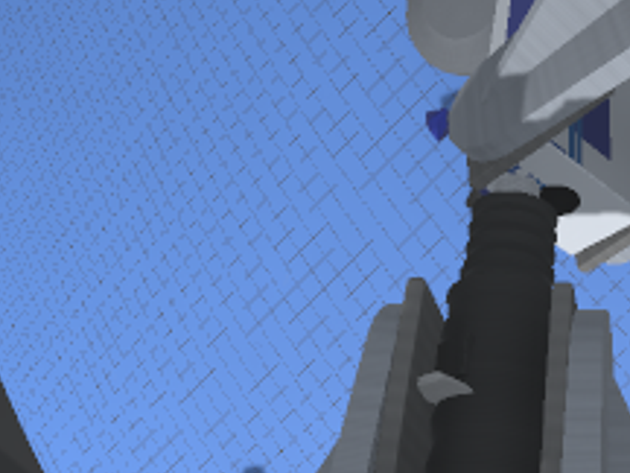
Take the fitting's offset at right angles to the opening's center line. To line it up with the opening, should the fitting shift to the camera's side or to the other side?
the other side
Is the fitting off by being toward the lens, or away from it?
Toward the lens, 9.6 mm.
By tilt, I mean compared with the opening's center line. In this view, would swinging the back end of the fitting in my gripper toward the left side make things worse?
Yes
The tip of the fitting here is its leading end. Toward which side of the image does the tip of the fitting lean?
Right
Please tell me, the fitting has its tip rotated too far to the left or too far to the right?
Too far to the right.
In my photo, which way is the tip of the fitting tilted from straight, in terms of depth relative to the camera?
Toward the camera
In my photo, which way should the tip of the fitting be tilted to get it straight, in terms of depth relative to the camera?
Away from the camera
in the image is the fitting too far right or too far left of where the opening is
too far left
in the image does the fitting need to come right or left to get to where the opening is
right
